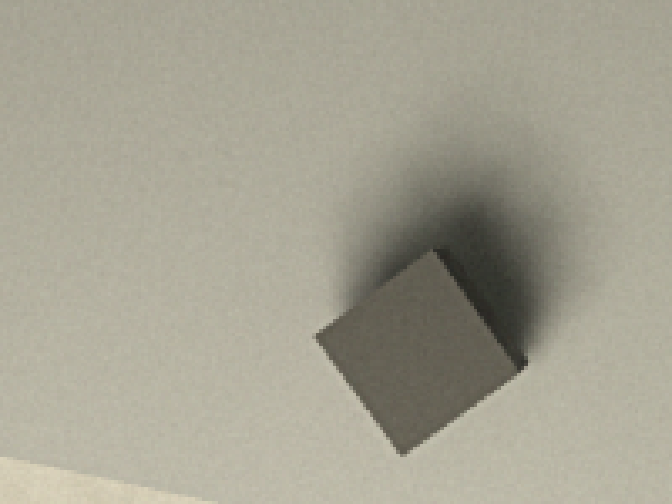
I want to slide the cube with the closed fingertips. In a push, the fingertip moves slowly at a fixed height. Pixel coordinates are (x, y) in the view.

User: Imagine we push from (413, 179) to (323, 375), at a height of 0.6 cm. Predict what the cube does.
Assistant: It slides, and turns counterclockwise by about 50° (seen from above).

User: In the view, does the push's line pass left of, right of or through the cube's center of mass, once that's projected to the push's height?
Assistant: Left of it

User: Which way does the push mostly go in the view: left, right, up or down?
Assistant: down
